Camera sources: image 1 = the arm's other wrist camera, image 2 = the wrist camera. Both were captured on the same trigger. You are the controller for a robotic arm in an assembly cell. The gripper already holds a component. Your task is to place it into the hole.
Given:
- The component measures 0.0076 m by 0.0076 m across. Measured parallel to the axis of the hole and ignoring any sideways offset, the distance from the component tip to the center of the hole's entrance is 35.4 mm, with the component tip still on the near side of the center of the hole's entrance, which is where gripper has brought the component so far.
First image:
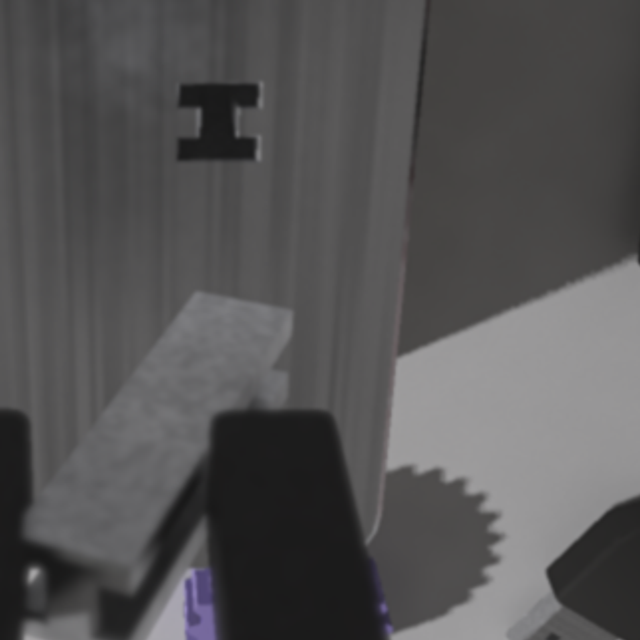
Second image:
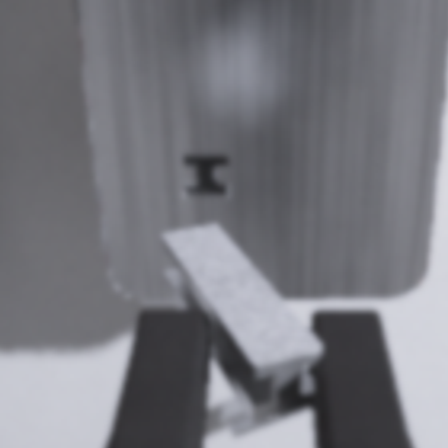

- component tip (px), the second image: [189, 253]
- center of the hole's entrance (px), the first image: [218, 122]
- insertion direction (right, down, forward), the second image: [0.01, -0.48, 0.88]
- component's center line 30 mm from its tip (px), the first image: [83, 583]
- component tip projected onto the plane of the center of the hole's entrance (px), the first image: [216, 161]
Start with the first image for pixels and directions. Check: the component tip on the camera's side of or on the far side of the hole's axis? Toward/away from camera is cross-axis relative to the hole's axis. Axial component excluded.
far side
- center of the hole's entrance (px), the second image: [206, 176]
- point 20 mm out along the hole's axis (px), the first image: [232, 209]
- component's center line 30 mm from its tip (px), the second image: [280, 375]
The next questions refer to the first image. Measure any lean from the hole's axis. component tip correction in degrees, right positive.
-23
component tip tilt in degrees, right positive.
23
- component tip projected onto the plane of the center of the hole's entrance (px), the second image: [205, 155]
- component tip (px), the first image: [243, 341]
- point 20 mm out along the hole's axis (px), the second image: [198, 228]
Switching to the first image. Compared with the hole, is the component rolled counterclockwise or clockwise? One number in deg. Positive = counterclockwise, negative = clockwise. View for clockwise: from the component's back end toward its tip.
-1
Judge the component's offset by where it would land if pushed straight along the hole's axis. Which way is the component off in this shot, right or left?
It's off to the left.
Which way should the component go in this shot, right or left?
It should go right.
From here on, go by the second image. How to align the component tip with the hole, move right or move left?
right
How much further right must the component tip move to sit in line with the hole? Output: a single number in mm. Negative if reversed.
1
